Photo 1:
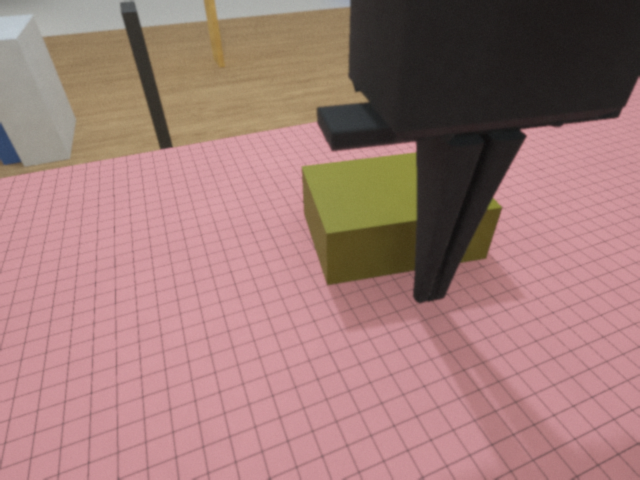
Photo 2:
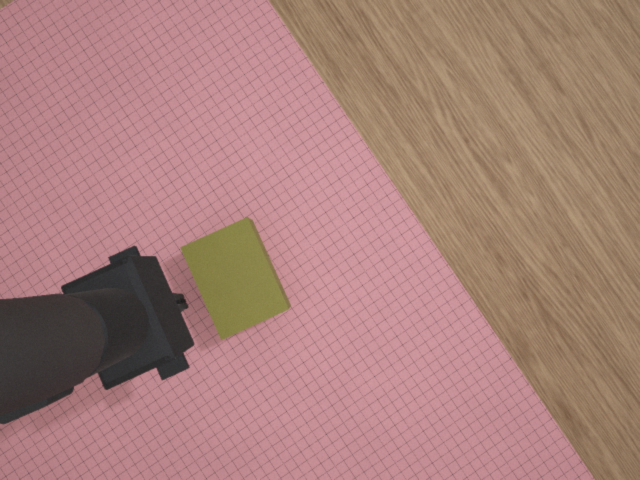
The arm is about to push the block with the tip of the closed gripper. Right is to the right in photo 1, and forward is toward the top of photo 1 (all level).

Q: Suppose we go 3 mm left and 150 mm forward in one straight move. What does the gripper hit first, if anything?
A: The block
